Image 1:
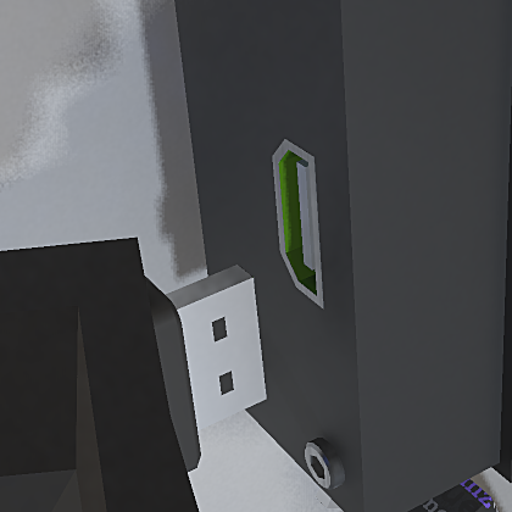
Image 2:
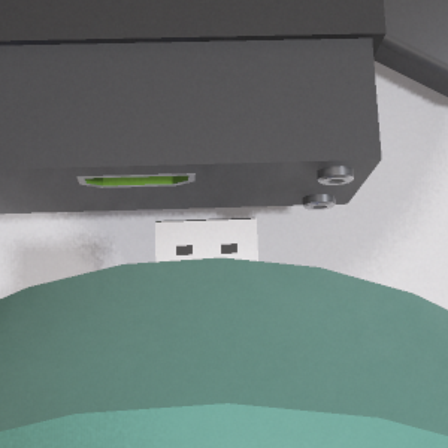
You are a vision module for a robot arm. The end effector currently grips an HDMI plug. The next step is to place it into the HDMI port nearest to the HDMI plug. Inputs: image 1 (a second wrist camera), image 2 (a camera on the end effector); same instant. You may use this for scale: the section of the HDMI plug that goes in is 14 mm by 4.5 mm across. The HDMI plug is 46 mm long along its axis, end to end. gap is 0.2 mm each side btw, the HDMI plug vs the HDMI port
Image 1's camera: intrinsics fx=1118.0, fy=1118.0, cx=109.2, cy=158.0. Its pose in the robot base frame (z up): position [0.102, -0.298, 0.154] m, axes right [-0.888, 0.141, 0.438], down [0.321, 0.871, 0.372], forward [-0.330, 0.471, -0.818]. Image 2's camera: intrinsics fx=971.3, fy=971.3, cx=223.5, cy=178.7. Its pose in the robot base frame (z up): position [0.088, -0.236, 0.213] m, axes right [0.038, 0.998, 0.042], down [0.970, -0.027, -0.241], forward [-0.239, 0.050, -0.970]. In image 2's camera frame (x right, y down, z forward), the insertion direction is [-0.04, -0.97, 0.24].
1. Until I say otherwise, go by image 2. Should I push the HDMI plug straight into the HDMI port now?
No. Shift the HDMI plug 0.95 cm to the left. Then slide it straight in.
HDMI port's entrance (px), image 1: (297, 219)
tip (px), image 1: (249, 327)
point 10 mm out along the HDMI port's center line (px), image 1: (204, 257)
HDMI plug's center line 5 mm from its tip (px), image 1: (203, 347)
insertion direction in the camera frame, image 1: [0.89, -0.32, 0.33]
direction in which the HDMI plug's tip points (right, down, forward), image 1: [0.89, -0.32, 0.33]
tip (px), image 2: (205, 222)
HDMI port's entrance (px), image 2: (137, 180)
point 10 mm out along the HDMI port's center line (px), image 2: (138, 250)
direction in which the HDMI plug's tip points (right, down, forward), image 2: [-0.04, -0.97, 0.24]
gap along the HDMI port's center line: 0.62 cm
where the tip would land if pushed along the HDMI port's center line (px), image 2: (204, 178)
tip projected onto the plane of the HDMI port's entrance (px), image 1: (304, 303)
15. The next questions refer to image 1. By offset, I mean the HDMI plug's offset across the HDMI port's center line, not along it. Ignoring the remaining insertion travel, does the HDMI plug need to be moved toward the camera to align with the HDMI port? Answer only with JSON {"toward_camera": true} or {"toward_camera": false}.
{"toward_camera": true}
